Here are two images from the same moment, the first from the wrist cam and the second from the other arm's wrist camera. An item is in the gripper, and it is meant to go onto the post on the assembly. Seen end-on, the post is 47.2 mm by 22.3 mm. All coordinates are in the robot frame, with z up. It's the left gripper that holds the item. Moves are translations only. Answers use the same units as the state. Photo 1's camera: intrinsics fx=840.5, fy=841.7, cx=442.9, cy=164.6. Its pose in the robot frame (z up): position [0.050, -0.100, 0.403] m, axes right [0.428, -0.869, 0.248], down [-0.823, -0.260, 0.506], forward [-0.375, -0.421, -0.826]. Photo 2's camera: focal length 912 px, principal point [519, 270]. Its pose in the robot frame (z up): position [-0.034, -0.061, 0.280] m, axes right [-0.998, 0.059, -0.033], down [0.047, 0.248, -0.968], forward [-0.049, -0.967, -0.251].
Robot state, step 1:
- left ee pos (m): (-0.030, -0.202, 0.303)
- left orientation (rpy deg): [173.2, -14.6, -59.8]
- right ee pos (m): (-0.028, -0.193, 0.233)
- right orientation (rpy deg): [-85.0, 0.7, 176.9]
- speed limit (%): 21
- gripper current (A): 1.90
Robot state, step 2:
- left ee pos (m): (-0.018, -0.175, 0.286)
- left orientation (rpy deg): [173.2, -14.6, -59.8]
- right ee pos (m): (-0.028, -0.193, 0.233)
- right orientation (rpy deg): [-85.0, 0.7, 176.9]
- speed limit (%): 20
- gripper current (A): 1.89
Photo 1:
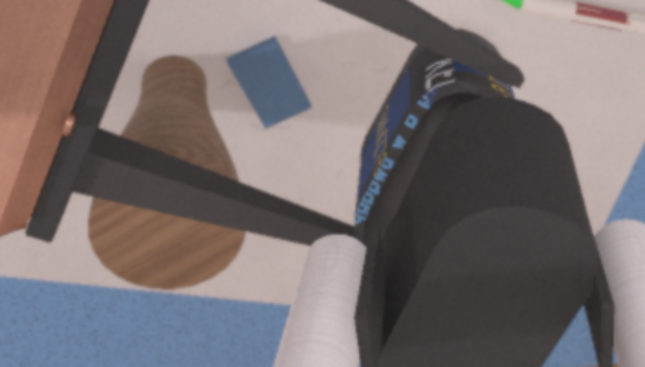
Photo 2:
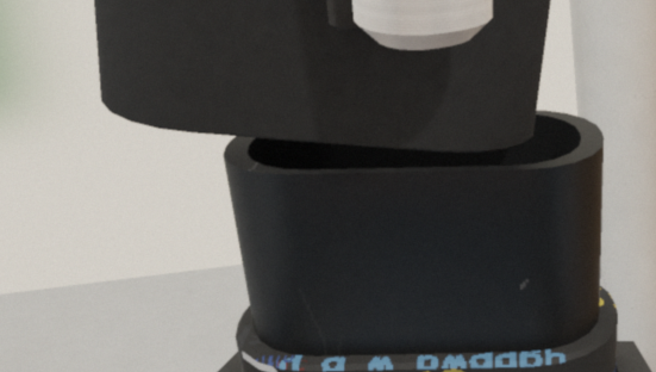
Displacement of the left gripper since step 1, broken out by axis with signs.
(0.012, 0.027, -0.017)
